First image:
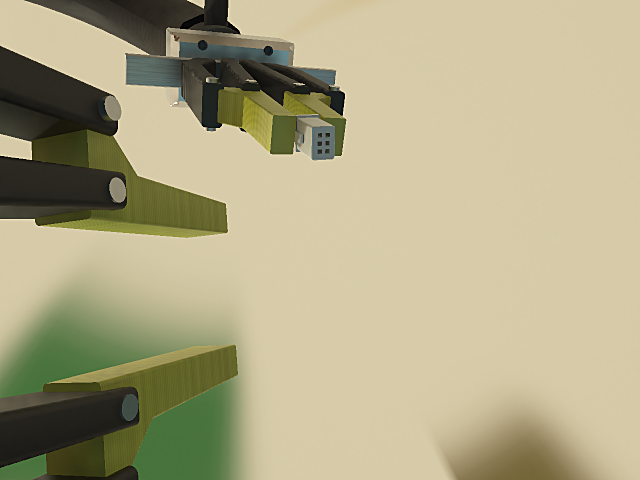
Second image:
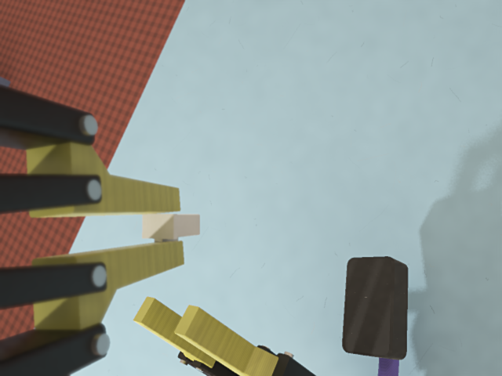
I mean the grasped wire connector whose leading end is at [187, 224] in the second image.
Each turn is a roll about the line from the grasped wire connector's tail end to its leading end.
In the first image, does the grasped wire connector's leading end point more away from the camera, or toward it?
Toward
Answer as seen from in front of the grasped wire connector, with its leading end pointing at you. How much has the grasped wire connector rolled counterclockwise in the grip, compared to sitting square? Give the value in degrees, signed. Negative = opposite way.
5
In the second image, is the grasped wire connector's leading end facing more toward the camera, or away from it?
Away
